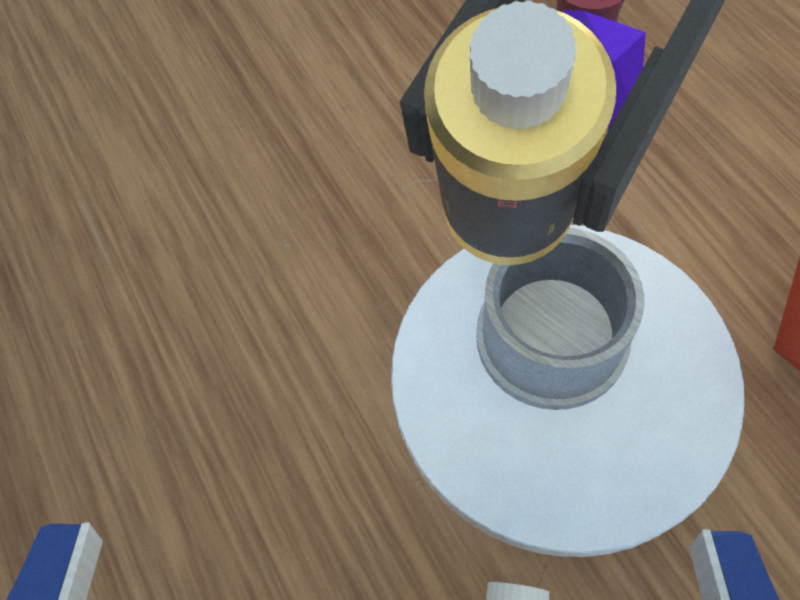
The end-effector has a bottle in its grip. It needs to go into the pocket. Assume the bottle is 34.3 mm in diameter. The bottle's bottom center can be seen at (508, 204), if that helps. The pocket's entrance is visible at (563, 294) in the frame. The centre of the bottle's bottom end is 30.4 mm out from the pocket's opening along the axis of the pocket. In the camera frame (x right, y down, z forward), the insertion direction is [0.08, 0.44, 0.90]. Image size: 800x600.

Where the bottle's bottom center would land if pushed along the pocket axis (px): (502, 259)
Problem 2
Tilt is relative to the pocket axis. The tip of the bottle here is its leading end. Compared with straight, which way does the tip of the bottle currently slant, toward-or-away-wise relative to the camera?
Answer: Away from the camera
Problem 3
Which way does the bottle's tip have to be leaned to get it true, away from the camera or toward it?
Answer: Toward
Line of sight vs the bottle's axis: 19°
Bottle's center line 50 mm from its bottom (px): (515, 121)
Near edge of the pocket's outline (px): (554, 352)
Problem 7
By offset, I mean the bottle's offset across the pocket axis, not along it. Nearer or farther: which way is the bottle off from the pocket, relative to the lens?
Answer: Farther
